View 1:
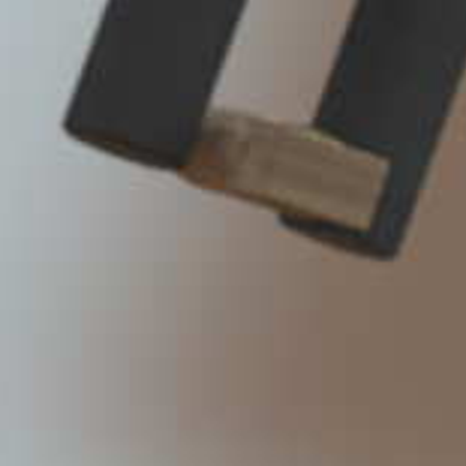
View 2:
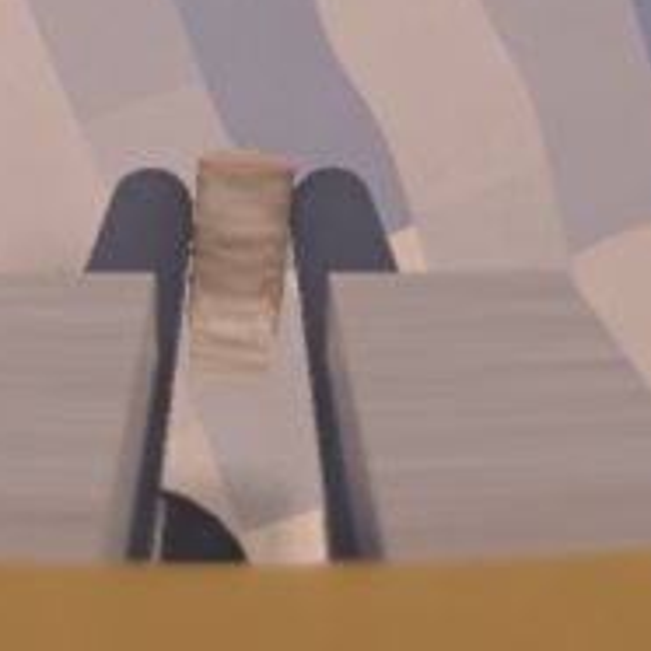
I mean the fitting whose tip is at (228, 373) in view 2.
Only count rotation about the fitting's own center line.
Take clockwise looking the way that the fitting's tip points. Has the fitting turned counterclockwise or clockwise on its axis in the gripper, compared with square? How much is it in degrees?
clockwise, 4°
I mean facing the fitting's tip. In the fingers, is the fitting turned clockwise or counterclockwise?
counterclockwise
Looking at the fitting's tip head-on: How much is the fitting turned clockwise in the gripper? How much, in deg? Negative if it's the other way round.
-4
